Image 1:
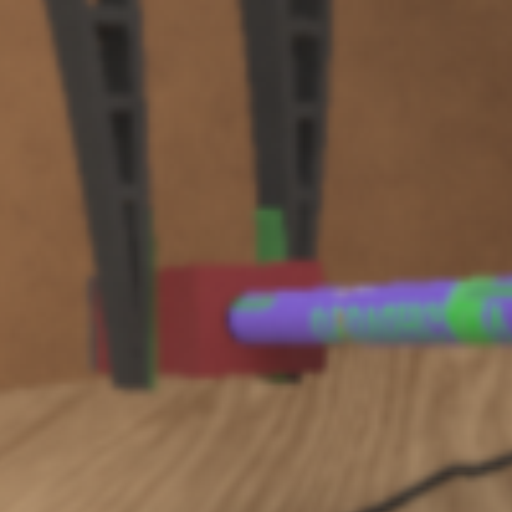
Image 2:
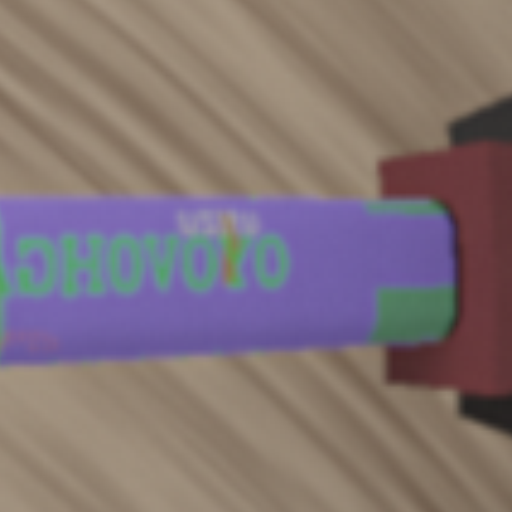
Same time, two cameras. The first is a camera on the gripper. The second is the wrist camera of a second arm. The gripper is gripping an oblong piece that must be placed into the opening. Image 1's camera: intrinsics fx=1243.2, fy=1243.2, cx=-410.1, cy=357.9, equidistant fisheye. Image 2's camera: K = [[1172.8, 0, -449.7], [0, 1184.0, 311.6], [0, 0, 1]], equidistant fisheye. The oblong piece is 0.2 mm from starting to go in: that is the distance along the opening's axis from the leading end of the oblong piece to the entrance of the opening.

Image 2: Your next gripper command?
It's lined up and straight, so push it straight in.

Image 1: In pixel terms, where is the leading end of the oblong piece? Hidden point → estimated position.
(265, 318)

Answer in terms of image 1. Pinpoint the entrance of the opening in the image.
(264, 318)

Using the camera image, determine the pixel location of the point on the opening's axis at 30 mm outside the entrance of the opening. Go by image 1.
(391, 314)

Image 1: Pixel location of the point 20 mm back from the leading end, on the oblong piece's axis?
(345, 316)

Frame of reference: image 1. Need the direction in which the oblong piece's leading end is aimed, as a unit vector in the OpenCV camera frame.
[-0.01, -0.01, 1.00]

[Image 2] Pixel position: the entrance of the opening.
(435, 270)

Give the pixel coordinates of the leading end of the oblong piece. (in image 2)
(434, 271)

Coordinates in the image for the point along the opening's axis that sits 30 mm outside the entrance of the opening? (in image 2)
(184, 277)

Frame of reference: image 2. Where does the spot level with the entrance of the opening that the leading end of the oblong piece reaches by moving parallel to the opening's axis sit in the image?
(435, 271)

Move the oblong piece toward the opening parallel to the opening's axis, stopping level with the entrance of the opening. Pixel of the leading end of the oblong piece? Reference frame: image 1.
(264, 318)
